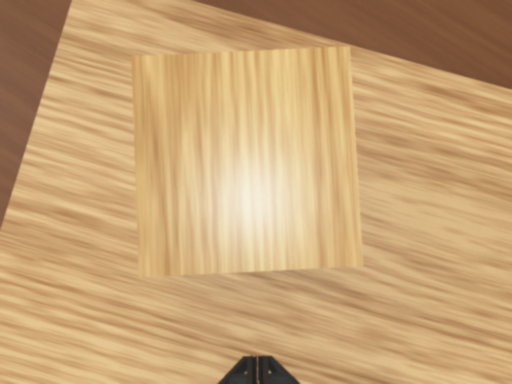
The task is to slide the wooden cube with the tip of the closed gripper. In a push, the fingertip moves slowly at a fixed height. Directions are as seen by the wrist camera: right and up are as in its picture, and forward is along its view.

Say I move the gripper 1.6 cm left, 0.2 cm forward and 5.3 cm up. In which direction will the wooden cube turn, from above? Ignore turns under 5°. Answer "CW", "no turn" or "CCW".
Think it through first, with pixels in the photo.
The push goes from (257, 361) to (216, 227).
In the photo, it goes mostly up.
The center of mass is at (248, 171).
The push's line passes left of the center of mass.
Pushing up, left of the center of mass, turns it clockwise.
Answer: CW
